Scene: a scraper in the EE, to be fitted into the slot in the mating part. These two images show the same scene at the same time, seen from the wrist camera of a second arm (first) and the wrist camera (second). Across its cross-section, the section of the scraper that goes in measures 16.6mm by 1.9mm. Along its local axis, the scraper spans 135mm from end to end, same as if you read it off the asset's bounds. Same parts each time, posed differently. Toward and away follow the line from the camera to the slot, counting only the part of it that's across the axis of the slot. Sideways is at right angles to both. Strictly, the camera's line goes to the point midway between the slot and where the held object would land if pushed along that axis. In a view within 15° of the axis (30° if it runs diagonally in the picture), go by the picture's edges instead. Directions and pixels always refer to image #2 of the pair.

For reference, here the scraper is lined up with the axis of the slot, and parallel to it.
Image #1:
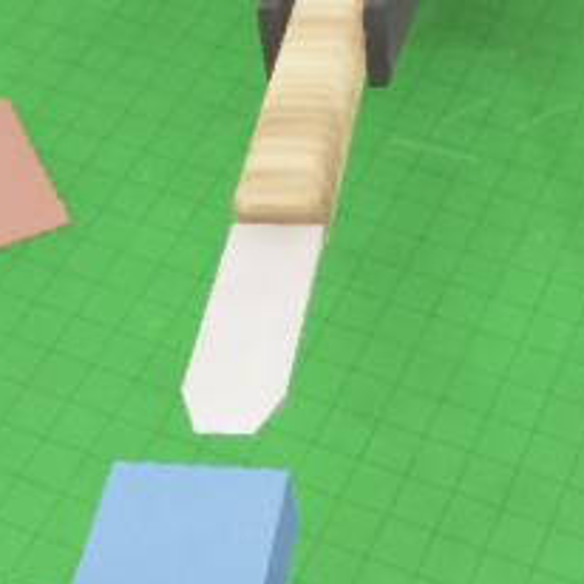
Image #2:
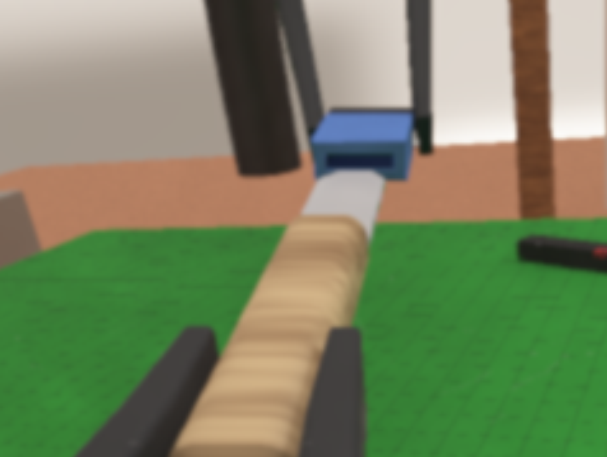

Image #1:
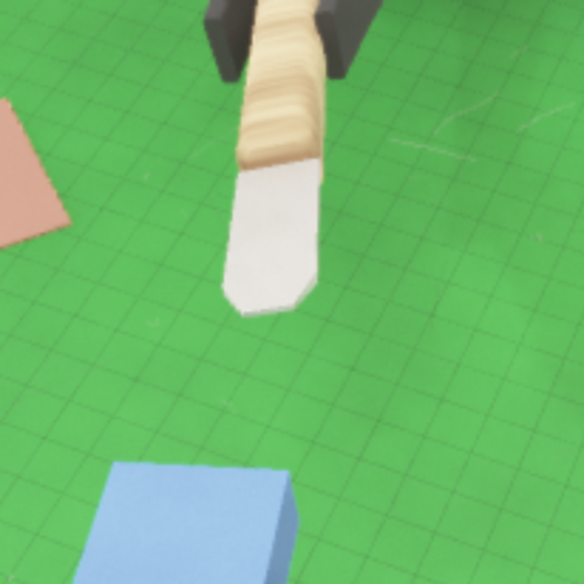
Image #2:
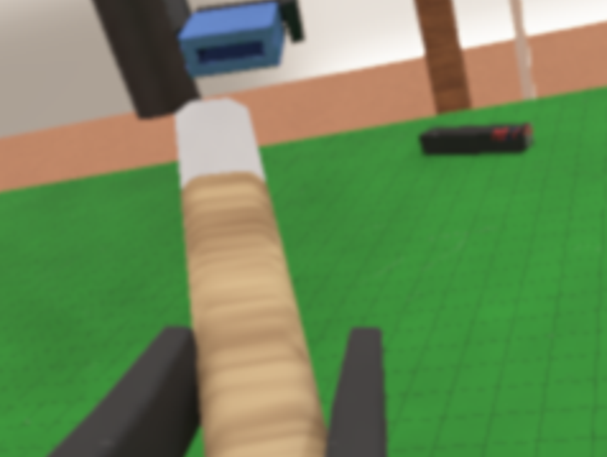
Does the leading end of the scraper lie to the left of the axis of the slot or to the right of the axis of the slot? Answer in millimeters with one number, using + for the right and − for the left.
0
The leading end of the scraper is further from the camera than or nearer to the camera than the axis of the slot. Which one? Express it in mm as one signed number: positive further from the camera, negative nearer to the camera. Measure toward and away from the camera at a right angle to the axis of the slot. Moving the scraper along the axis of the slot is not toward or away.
2

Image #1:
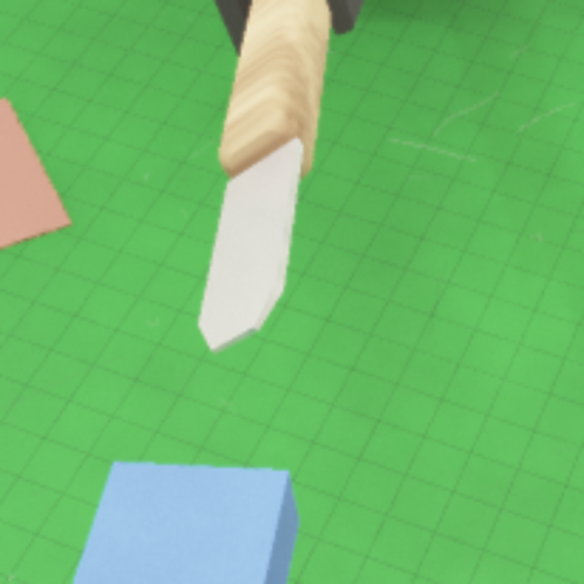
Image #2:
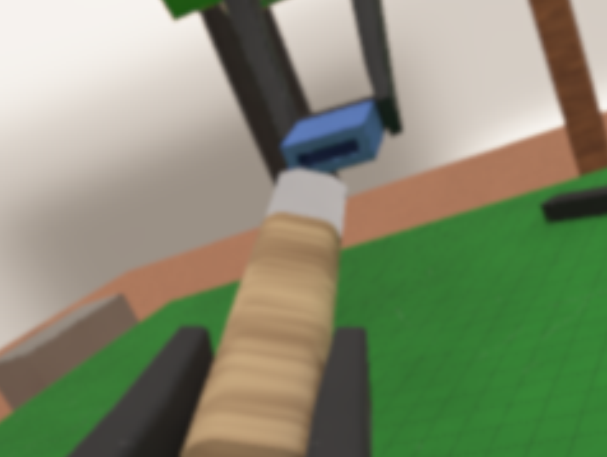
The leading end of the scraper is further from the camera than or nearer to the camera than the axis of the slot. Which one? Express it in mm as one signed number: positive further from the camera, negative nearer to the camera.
-3

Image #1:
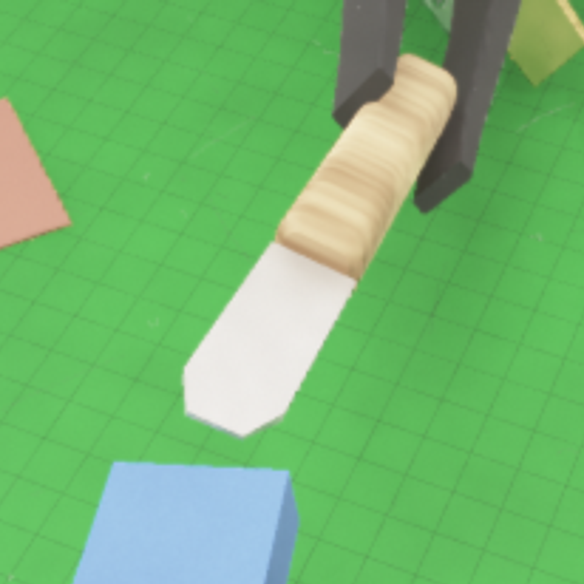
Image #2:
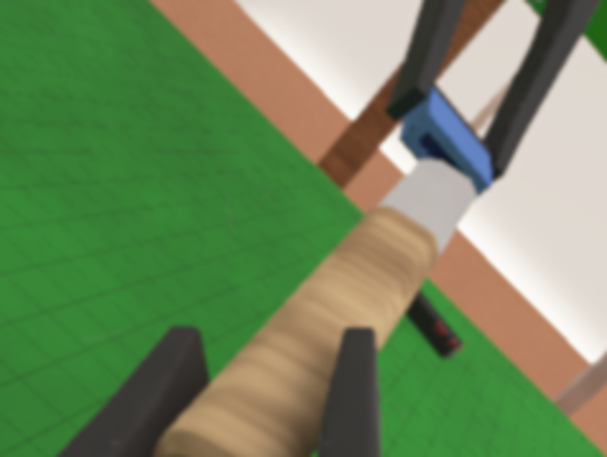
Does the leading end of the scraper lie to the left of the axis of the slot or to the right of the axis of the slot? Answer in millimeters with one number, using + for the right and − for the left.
2
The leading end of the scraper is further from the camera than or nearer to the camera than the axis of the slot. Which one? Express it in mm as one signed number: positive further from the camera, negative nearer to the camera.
-1
